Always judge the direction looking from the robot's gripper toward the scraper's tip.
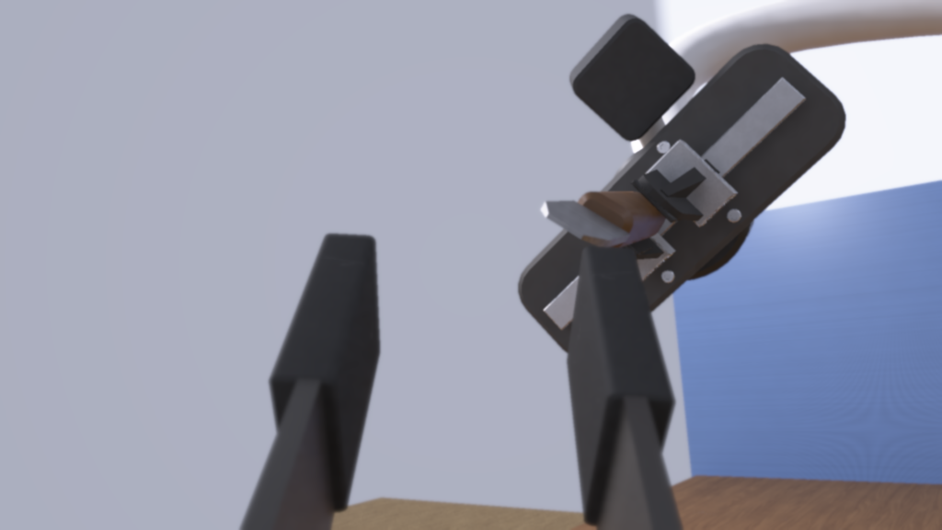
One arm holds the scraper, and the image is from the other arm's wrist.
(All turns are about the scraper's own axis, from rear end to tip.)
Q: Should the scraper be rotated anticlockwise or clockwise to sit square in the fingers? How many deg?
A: Anticlockwise, 14°

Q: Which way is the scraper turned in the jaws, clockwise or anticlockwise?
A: Clockwise
